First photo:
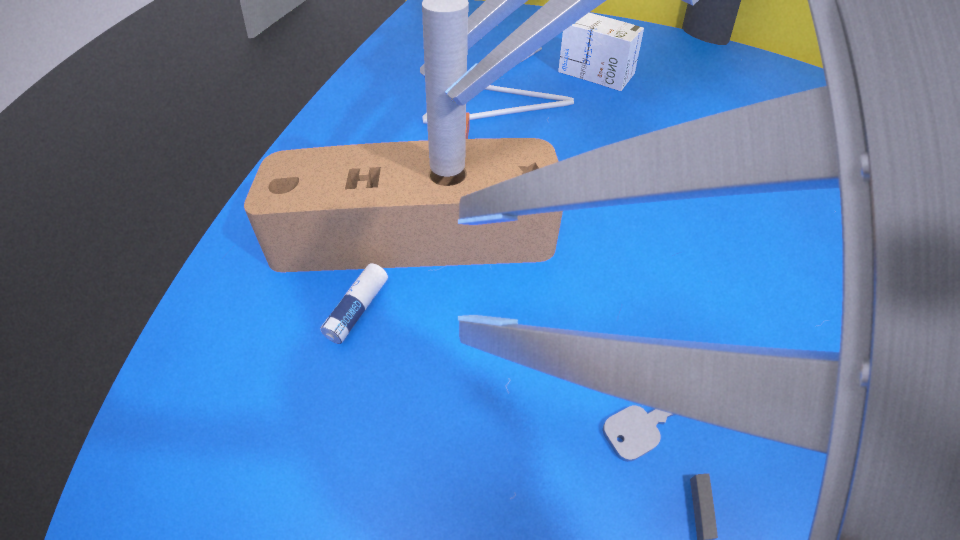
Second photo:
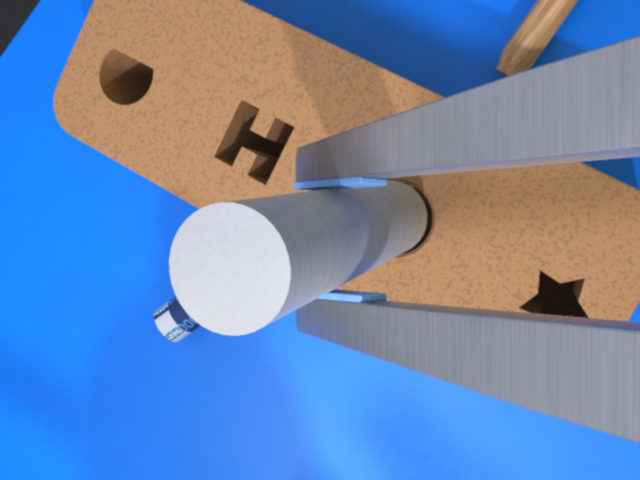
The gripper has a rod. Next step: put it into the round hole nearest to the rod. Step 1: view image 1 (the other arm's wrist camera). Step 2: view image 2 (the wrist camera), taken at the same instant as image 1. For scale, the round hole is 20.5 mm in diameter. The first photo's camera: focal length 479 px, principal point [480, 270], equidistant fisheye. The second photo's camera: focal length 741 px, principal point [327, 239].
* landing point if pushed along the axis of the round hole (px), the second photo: [396, 218]
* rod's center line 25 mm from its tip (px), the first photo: [446, 129]

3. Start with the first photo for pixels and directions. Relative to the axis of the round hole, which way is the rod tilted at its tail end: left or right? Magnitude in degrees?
1 degree right
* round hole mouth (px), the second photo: [396, 218]
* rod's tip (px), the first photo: [447, 164]
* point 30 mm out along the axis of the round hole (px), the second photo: [371, 214]
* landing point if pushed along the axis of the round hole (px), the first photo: [447, 173]

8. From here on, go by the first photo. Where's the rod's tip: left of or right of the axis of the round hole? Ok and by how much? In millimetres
0.0 mm

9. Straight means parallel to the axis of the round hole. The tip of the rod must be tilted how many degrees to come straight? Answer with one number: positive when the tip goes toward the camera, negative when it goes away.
+7°

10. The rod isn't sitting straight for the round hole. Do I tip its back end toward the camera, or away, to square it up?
Away
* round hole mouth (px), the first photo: [447, 173]
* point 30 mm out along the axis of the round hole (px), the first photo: [446, 129]
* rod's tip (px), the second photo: [391, 217]
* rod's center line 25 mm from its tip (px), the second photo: [365, 225]
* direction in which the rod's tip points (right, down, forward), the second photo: [0.33, -0.11, 0.94]
